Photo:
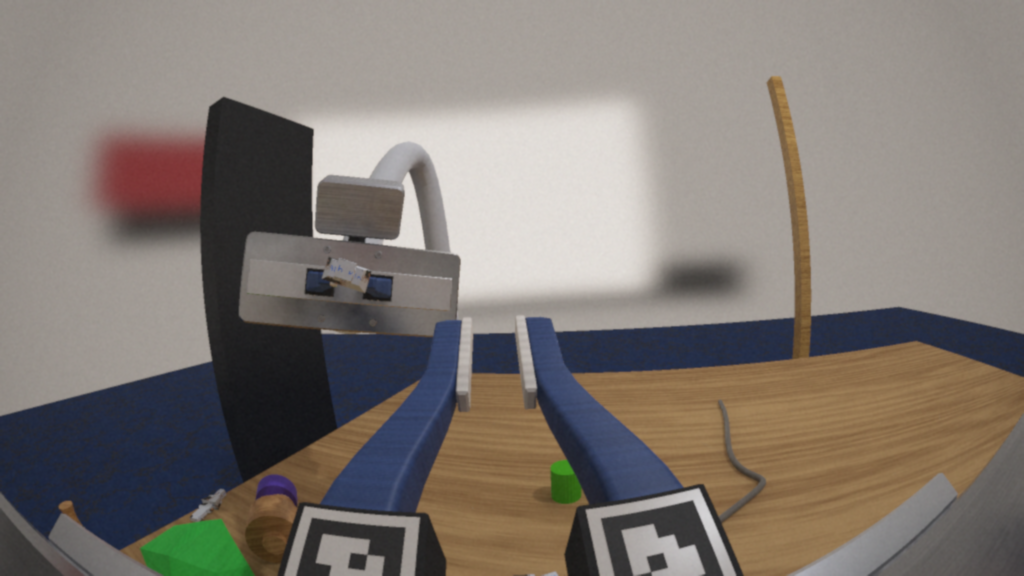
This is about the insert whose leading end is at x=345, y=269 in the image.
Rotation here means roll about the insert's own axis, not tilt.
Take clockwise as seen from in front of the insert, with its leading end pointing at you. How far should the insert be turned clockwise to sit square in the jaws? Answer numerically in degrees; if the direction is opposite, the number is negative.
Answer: -12
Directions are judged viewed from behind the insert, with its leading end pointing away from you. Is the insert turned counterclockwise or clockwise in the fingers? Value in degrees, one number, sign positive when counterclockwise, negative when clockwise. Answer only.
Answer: 12
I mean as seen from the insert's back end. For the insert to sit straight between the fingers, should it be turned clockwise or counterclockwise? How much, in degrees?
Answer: clockwise, 12°
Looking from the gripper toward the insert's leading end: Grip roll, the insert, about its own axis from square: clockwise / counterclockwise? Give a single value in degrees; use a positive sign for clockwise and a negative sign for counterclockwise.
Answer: -12
